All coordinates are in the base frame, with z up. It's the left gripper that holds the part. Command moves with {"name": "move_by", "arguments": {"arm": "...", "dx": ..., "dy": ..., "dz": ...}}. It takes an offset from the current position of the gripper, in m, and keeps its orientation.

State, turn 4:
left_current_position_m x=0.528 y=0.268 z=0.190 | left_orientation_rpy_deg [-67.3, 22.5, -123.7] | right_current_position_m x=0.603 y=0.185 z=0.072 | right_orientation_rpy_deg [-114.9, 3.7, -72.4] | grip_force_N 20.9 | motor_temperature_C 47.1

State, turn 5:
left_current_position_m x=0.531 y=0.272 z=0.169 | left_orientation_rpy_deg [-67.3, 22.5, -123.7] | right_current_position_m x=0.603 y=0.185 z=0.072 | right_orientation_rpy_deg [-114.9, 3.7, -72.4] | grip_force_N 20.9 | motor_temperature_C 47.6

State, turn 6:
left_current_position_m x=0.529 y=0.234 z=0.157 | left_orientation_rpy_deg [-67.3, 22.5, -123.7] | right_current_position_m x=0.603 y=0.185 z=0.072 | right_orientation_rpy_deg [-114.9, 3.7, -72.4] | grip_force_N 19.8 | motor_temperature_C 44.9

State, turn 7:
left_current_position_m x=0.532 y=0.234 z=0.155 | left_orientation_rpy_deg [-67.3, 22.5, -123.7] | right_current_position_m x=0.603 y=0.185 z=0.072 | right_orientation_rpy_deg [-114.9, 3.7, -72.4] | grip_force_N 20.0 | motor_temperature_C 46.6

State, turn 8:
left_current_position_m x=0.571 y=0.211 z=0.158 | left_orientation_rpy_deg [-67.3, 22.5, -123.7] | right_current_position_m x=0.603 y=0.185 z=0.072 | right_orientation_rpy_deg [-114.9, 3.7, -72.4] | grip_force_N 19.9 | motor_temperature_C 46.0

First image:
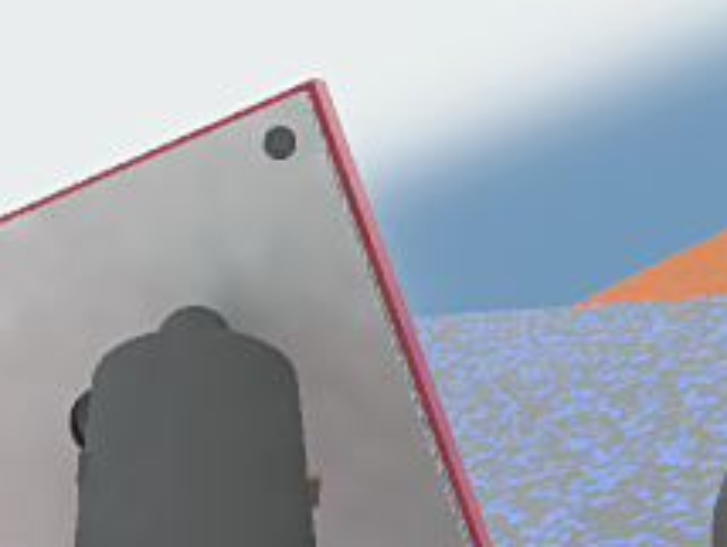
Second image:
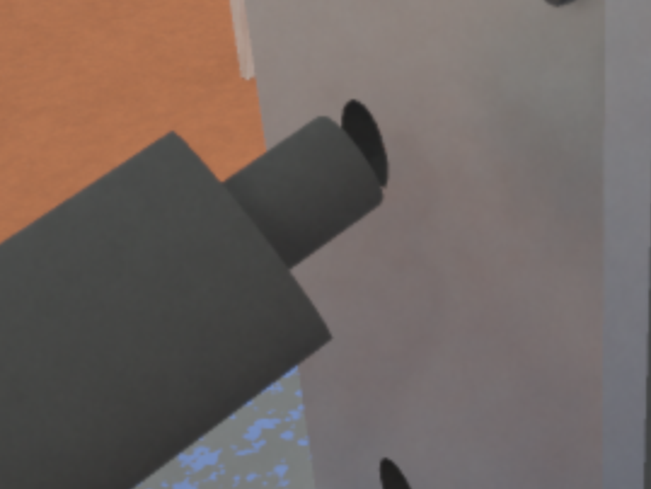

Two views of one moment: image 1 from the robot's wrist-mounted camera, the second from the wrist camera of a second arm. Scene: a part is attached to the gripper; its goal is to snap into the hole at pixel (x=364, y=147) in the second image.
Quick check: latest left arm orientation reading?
[-67.3, 22.5, -123.7]
